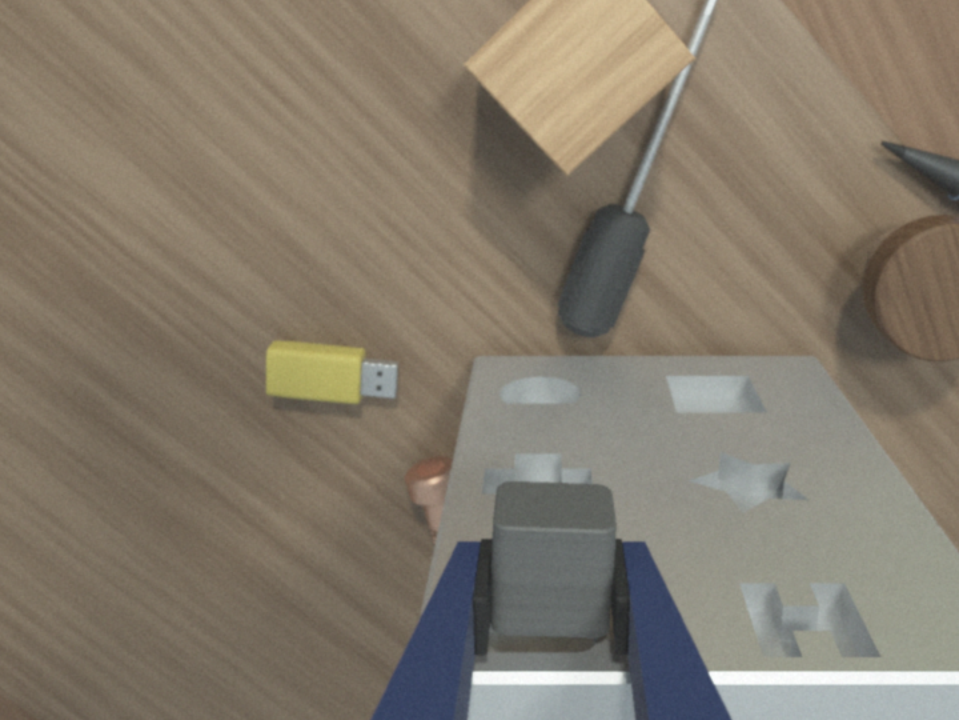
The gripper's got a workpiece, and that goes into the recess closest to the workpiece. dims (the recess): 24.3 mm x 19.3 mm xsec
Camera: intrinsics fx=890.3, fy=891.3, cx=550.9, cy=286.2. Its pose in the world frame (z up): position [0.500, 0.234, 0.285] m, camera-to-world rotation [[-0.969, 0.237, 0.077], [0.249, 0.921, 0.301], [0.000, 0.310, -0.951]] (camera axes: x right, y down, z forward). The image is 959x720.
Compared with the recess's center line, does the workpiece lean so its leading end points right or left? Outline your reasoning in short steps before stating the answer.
Leading end at [550, 608]
20 mm back along its center line: [554, 516]
If it were straight, that would be at [549, 517]
The difference has a component of 4.3 px right
At about 5.39 px/mm, that's 4.3 / 5.39 = 0.8 mm
Its back end leans asin(0.8 / 20) = 2° that way, so its leading end points left
So: left
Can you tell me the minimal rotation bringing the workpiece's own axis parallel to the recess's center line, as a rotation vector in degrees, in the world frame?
[-2, 0, 2]
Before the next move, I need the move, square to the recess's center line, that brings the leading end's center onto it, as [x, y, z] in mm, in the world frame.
[3.1, -0.8, -2.4]
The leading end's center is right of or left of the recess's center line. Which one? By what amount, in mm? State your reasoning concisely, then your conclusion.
Leading end at [550, 608], recess at [533, 617]
Gap along the axis ≈ 4.1 mm
Pushed straight in, it lands at [550, 626]
Its miss has a component of 16.0 px right
Scale that way ≈ 5.13 px/mm
Offset = 16.0 / 5.13 = 3.1 mm
So: right, 3.1 mm
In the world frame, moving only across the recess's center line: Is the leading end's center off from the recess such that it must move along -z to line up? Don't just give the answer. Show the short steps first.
Move right ≈ -3.1 mm, along [-0.97, 0.25, -0.01]
Move farther from the camera ≈ 2.5 mm, along [0.01, 0.00, -1.00]
z: -3.1 × -0.01 + 2.5 × -1.0 = -2.5 mm
So: yes
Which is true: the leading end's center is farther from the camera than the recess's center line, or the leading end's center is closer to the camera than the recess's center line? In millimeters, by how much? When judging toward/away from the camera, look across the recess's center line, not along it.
closer, 2.5 mm
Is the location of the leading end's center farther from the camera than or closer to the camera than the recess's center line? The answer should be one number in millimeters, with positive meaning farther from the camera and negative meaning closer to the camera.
-2.5
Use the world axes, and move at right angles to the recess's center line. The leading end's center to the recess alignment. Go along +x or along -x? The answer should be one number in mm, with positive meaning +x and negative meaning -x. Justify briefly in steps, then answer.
Move right ≈ -3.1 mm, along [-0.97, 0.25, -0.01]
Move farther from the camera ≈ 2.5 mm, along [0.01, 0.00, -1.00]
x: -3.1 × -0.97 + 2.5 × 0.01 = 3.0 mm
So: 3.0
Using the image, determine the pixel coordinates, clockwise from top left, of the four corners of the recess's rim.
[476, 586], [593, 586], [598, 652], [467, 652]
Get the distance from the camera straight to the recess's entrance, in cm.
18.6 cm
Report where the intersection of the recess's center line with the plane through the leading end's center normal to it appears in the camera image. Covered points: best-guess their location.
[533, 600]
